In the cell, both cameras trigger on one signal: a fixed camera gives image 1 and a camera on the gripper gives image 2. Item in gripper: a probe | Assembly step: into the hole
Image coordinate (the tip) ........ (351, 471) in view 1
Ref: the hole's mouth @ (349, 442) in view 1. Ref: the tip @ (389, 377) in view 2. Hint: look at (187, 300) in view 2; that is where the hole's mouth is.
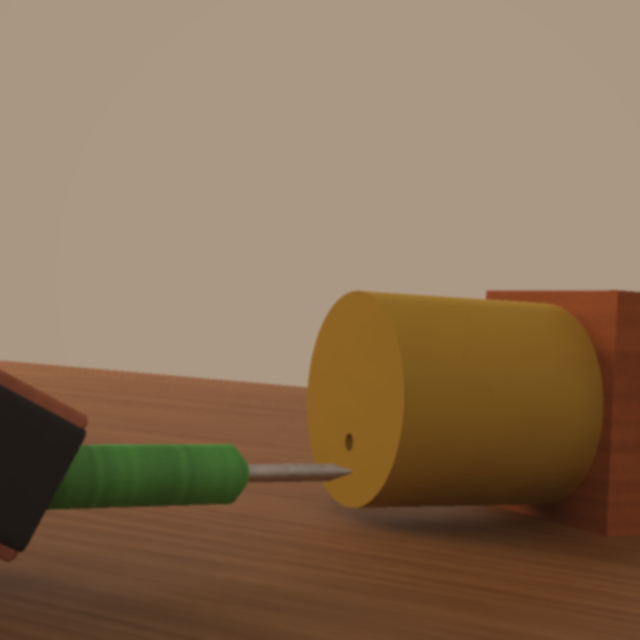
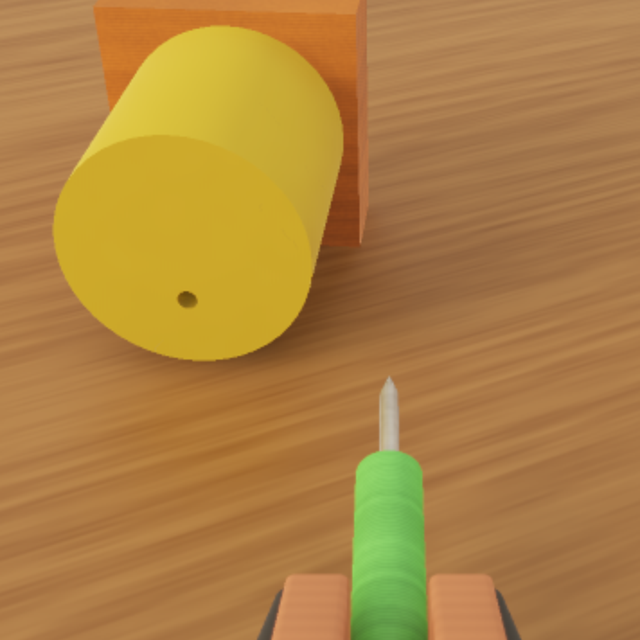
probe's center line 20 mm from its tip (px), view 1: (216, 474)
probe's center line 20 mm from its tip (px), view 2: (389, 486)
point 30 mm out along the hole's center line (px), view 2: (130, 443)
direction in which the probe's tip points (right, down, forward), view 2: [0.00, -0.63, 0.78]
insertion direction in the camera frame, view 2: [0.08, -0.63, 0.78]
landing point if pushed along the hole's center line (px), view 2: (397, 316)
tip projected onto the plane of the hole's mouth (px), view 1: (439, 471)

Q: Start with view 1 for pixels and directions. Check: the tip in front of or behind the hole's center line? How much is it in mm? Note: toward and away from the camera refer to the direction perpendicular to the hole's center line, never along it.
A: 28 mm in front

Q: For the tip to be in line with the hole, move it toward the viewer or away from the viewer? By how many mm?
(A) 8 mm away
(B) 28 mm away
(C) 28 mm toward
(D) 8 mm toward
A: B

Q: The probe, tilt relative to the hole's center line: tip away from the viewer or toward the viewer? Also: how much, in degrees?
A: 4.7° away

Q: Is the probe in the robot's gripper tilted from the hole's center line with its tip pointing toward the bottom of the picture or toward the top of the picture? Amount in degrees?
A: 0.6° up
